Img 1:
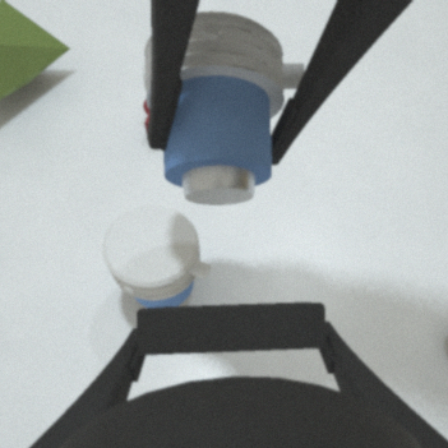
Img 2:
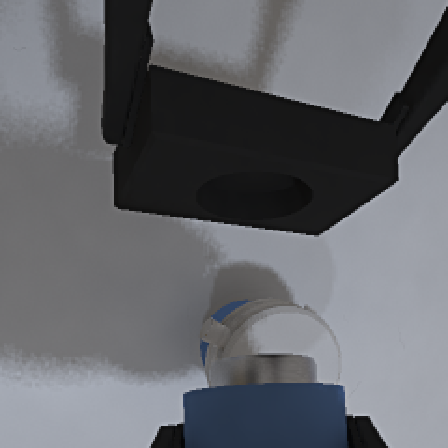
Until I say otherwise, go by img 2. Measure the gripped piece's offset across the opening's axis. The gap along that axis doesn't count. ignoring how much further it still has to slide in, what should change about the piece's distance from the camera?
make it closer

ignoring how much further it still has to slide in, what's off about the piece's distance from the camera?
it's too far
